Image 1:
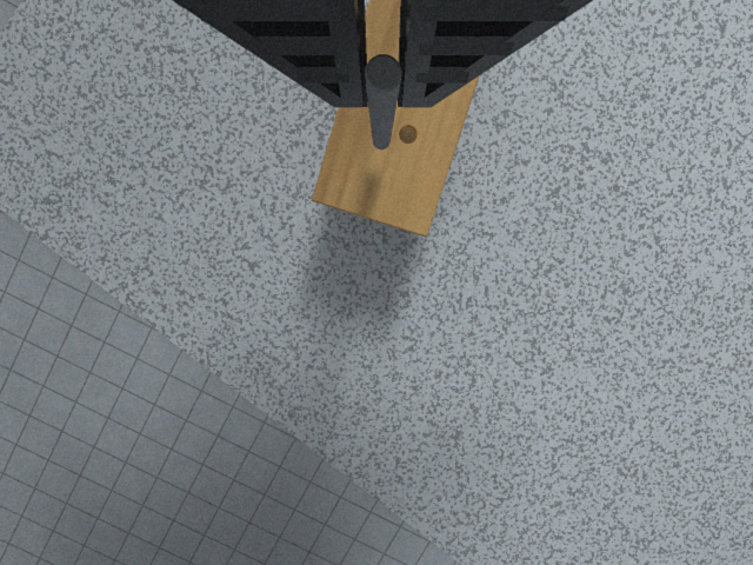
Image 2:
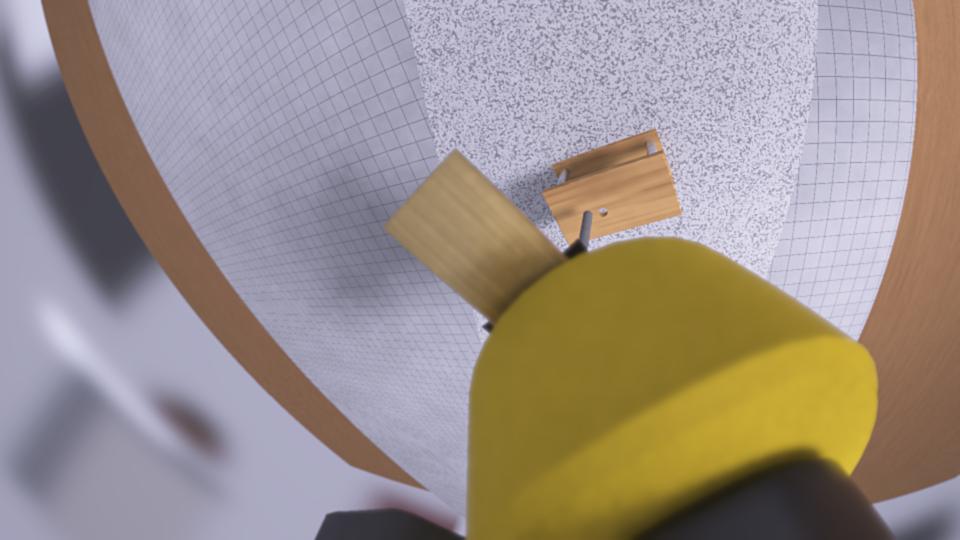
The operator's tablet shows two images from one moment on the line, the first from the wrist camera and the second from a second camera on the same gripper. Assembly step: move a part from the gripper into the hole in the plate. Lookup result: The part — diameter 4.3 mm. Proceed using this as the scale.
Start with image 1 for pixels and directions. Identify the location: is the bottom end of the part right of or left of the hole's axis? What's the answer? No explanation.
left
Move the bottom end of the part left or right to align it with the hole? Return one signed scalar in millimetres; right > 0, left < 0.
+7
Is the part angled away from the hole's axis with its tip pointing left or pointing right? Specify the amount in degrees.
0°
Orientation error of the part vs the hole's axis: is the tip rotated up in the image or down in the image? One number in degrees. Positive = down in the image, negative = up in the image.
0
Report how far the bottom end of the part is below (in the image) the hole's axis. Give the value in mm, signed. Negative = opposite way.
+2
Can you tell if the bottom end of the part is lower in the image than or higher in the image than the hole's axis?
lower
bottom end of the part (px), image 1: [381, 140]
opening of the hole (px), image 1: [408, 134]
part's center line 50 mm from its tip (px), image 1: [382, 100]
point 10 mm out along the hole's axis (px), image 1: [410, 129]
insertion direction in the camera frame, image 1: [0.00, -0.16, 0.99]
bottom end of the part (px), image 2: [588, 214]
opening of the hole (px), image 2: [602, 212]
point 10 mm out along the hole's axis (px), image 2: [601, 224]
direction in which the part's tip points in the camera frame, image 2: [0.31, -0.62, 0.72]
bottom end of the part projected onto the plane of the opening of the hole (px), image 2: [589, 205]
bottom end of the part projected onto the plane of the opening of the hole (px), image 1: [381, 144]
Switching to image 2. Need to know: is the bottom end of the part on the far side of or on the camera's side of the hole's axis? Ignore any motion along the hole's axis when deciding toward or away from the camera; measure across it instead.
camera's side
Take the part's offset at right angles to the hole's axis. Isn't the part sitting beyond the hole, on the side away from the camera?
No
